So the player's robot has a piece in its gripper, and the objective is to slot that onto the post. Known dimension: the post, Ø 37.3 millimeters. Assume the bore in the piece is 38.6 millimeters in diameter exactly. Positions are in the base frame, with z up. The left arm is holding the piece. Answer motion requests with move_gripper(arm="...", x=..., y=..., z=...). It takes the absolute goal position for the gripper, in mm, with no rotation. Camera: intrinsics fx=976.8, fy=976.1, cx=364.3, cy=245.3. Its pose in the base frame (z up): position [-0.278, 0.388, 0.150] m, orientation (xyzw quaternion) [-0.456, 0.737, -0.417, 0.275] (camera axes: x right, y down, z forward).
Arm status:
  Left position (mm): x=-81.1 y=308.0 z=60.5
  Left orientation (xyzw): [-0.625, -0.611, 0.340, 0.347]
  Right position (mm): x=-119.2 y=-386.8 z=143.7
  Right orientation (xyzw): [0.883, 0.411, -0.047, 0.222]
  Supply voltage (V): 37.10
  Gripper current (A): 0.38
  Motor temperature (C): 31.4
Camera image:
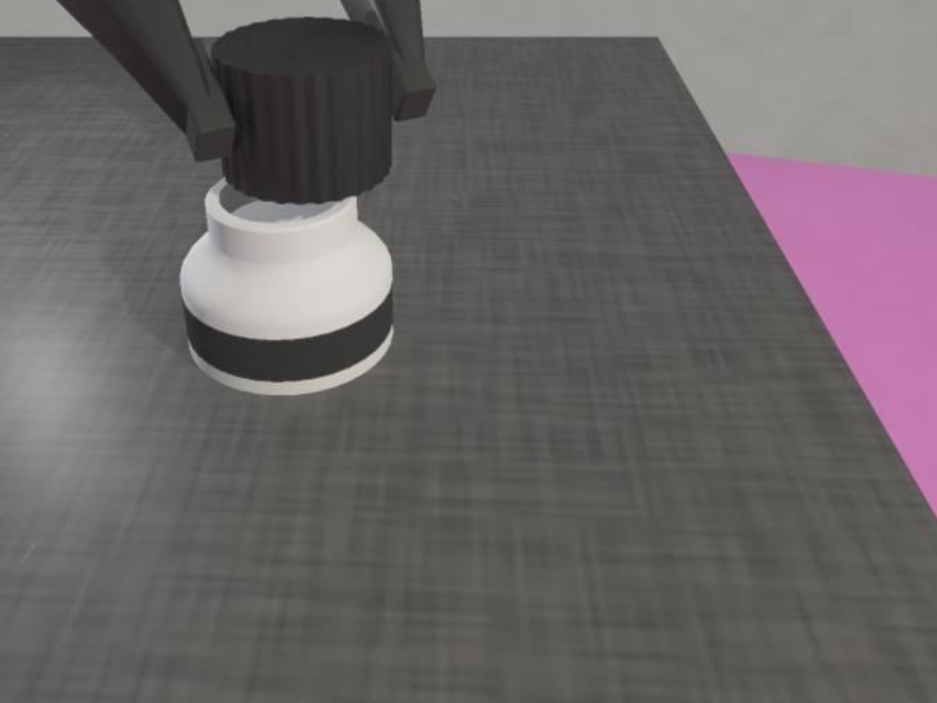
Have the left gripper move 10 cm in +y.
move_gripper(arm="left", x=-81.1, y=408.0, z=60.5)

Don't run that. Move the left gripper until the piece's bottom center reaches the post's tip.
move_gripper(arm="left", x=-84.2, y=316.6, z=56.2)
